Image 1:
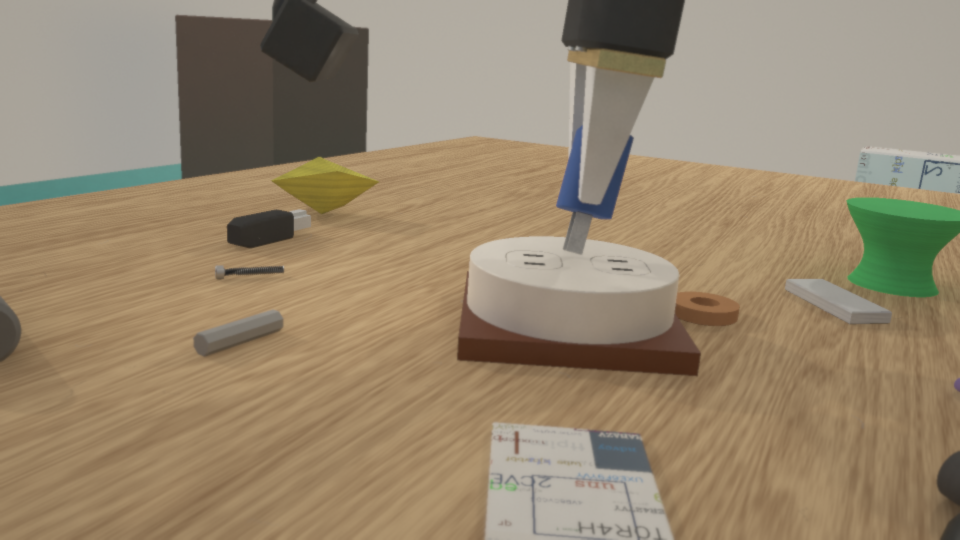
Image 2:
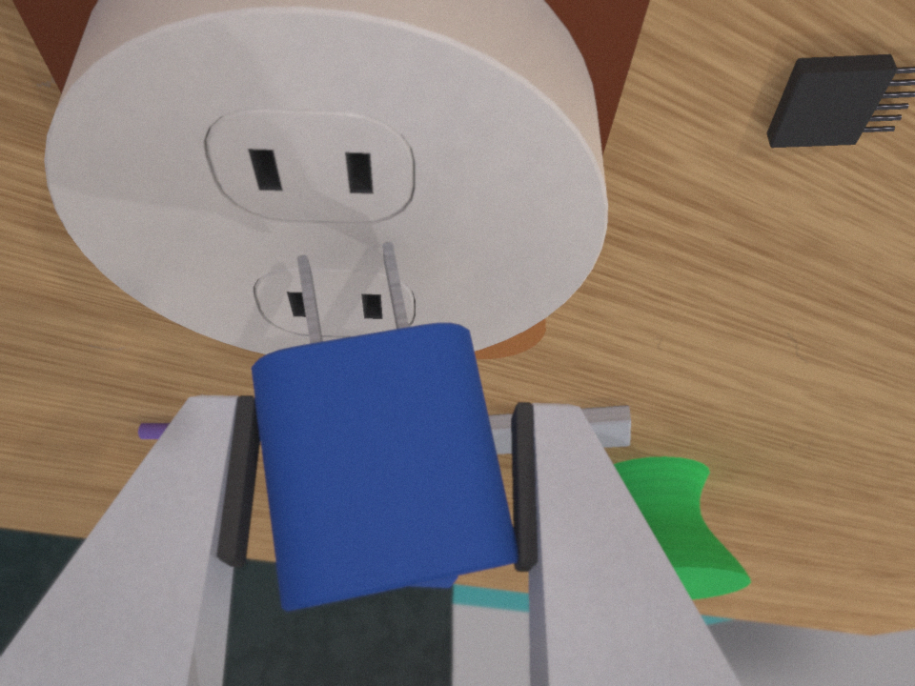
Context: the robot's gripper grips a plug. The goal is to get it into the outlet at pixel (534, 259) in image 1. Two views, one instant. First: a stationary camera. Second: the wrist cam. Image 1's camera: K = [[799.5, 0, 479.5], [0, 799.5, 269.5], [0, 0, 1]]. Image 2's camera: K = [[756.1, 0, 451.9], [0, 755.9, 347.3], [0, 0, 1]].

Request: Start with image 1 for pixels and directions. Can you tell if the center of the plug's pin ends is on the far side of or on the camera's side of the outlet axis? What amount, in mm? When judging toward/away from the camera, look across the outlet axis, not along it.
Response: 4.8 mm to the far side

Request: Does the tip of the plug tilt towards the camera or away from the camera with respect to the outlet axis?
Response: towards

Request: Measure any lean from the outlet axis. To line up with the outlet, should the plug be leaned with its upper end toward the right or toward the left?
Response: Its upper end should be leaned toward the left.

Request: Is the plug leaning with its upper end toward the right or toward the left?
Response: Its upper end is leaning toward the right.
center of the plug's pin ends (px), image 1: (571, 252)
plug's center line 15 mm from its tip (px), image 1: (581, 215)
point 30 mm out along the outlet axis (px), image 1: (540, 184)
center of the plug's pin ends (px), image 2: (346, 256)
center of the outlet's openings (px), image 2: (312, 172)
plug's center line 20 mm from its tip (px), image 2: (368, 381)
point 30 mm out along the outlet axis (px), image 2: (288, 367)
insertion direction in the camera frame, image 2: [0.01, -0.87, 0.49]
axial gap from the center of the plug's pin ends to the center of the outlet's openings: 3.0 mm
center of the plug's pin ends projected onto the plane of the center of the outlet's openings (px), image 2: (347, 240)
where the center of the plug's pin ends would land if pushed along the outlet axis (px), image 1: (571, 259)
